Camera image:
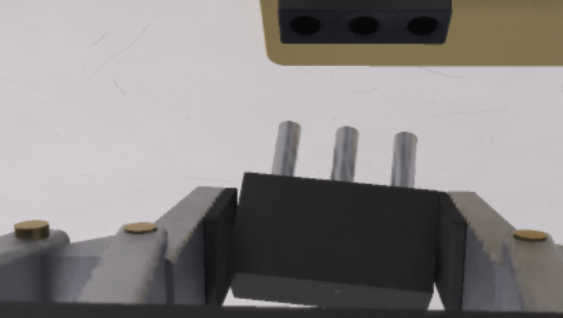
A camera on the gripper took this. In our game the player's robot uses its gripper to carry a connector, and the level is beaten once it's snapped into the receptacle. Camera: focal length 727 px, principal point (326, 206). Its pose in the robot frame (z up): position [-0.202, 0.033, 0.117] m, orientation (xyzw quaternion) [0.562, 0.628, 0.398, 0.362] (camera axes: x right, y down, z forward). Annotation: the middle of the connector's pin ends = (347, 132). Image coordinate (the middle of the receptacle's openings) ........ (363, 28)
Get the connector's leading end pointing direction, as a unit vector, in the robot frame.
[0.03, 0.11, -0.99]
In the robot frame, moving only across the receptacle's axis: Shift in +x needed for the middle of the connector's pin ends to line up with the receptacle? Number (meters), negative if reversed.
-0.0103
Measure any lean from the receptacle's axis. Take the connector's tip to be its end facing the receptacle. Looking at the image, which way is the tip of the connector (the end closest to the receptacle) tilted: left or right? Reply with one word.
right
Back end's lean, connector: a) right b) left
b
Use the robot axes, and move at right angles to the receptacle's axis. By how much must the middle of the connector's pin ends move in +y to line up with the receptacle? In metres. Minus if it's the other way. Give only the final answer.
0.0021
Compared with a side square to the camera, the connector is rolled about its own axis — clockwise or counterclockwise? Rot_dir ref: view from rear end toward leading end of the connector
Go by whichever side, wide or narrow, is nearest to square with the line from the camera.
Counterclockwise
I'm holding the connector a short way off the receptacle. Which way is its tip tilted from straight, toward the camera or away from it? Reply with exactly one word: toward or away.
away
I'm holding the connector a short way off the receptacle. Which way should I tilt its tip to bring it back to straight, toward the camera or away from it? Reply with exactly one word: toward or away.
toward
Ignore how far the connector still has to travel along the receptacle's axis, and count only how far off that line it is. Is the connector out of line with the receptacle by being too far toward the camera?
No
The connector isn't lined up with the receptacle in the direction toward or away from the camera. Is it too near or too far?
Too far
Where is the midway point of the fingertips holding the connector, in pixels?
(334, 230)
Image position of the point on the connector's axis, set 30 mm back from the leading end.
(332, 265)
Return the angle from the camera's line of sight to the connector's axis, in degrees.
56.7°
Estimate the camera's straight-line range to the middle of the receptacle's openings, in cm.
15.4 cm
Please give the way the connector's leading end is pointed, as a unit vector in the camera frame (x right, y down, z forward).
[0.11, -0.88, 0.46]
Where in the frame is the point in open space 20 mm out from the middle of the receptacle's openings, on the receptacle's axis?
(365, 111)
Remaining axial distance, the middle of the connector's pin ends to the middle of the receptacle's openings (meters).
0.0188 m
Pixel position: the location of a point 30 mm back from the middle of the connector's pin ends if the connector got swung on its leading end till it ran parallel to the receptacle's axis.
(348, 269)
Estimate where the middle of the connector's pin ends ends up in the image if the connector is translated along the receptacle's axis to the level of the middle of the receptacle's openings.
(347, 58)
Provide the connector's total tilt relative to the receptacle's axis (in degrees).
6.6°
